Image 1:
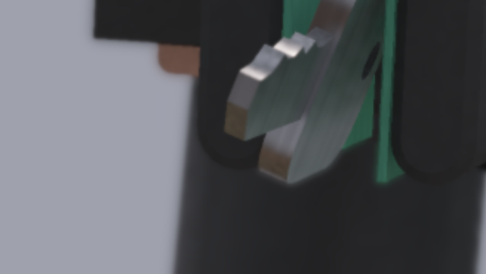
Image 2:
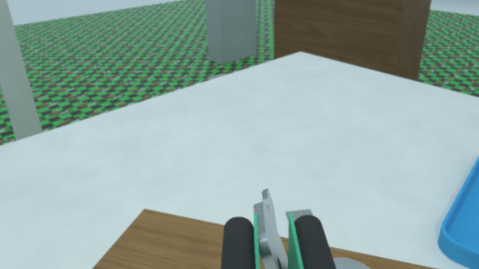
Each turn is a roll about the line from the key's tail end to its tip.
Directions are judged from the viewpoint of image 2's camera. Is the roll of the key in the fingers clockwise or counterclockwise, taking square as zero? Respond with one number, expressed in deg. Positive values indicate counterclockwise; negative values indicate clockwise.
+20

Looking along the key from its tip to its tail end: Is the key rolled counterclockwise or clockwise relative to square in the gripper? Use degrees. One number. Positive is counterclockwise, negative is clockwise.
-20
